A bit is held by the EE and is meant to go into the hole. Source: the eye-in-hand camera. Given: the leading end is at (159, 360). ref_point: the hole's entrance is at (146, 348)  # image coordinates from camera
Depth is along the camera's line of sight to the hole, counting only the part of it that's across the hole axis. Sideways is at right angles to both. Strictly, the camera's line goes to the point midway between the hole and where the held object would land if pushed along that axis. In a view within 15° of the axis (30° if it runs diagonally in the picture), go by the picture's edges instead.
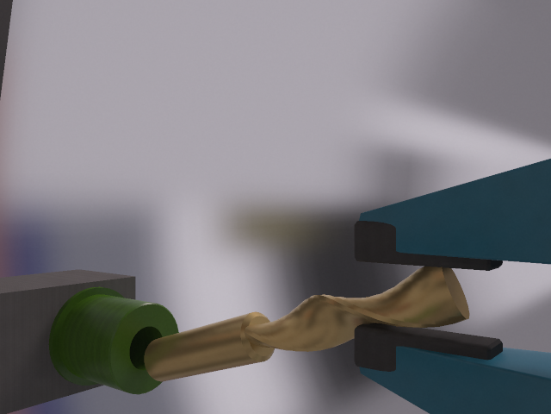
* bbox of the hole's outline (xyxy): [129, 326, 163, 370]
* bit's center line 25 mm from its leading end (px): (221, 345)
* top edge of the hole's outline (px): (153, 326)
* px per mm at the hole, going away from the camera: 2.8
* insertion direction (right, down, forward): [-0.78, 0.00, 0.62]
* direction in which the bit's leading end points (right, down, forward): [-0.71, 0.31, 0.63]
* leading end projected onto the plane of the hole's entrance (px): (153, 358)

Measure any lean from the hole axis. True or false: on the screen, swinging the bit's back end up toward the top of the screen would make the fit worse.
True

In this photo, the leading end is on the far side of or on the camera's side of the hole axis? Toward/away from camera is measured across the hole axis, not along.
far side

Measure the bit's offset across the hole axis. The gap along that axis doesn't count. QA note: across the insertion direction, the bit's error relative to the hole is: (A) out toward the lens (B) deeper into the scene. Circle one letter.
B

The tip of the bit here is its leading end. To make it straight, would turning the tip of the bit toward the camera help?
Yes

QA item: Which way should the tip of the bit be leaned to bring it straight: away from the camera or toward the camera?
The tip should be leaned 10° toward the camera.
